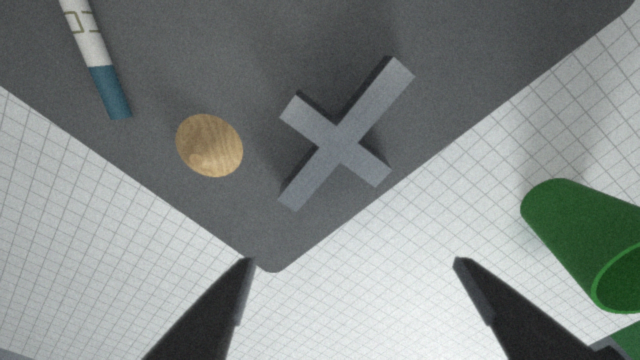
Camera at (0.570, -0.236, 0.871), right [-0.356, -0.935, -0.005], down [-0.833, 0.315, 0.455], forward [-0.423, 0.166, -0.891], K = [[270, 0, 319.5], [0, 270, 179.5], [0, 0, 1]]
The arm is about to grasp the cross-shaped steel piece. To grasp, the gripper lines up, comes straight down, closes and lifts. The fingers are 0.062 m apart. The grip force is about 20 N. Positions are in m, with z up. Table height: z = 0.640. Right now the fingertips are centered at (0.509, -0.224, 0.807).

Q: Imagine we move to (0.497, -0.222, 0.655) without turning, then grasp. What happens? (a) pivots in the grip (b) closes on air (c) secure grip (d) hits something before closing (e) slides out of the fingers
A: c

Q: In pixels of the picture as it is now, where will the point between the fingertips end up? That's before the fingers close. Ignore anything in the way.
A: (336, 139)

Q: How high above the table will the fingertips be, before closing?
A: 0.015 m
